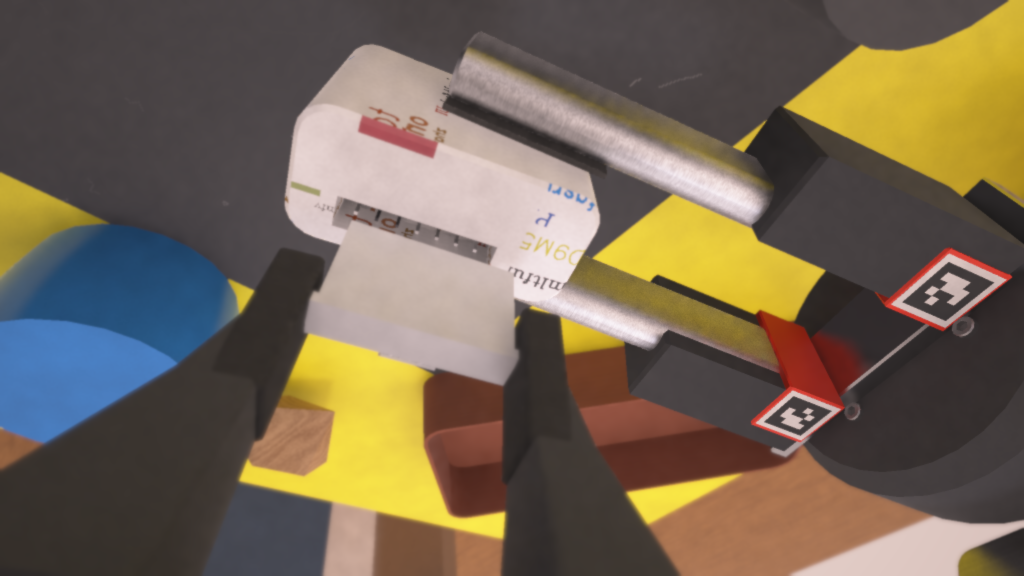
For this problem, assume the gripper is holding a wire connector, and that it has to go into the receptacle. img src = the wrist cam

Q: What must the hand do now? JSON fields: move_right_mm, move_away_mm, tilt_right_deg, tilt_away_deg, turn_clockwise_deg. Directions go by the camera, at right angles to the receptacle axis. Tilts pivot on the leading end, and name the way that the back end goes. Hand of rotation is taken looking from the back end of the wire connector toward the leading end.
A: {"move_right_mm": -4.0, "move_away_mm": -0.2, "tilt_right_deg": 0, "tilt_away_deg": 0, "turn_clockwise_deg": -1}
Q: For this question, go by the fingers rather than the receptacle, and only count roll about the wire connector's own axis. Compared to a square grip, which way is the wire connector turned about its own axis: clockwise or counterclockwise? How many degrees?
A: 4° clockwise
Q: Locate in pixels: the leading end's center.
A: (431,259)
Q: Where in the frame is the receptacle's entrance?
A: (415,236)
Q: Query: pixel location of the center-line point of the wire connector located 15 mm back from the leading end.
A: (420,310)
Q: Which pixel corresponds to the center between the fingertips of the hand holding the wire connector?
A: (421,308)
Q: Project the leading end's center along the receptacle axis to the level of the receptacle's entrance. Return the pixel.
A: (434,241)
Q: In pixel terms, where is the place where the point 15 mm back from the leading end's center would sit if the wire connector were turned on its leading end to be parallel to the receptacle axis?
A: (420,310)
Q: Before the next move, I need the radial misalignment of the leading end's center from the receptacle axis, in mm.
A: 4
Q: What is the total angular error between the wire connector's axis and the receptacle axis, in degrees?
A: 0
